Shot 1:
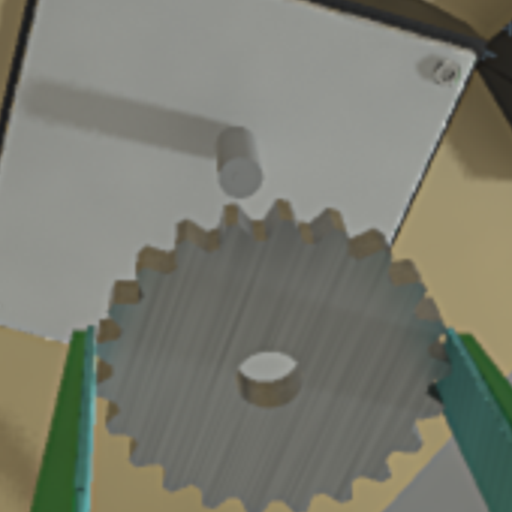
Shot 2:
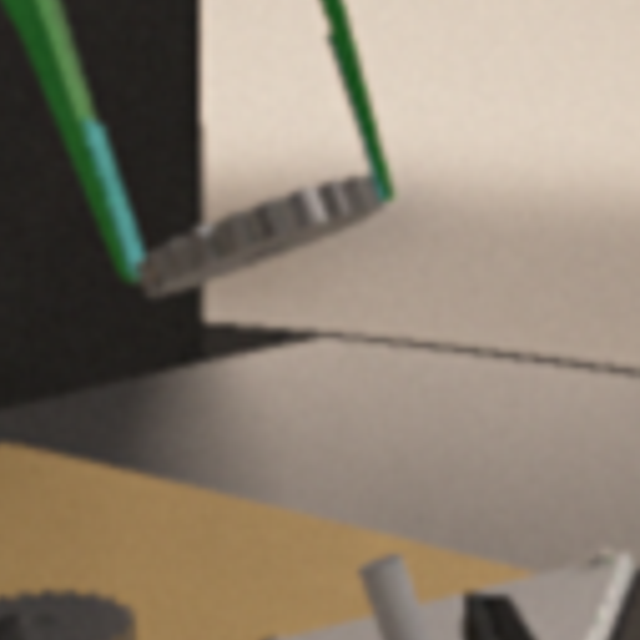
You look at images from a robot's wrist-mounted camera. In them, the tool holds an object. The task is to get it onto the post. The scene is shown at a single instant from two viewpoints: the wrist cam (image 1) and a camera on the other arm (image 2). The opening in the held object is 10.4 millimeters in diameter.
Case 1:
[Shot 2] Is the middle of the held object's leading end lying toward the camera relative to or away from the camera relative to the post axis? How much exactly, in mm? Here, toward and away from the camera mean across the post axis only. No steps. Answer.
0 mm
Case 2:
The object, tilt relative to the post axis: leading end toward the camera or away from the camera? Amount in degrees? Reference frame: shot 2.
0°
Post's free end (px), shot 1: (240, 178)
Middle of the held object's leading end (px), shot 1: (265, 354)
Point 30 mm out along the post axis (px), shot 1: (249, 236)
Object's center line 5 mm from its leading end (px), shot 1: (268, 372)
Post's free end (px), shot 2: (379, 562)
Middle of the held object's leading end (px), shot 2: (265, 251)
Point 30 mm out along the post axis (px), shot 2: (333, 435)
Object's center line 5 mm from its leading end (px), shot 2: (257, 230)
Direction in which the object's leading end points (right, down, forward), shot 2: [0.36, 0.91, 0.21]
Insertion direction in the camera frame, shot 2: [0.35, 0.91, 0.21]
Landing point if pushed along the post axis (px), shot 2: (379, 562)
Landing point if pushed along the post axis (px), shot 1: (240, 178)
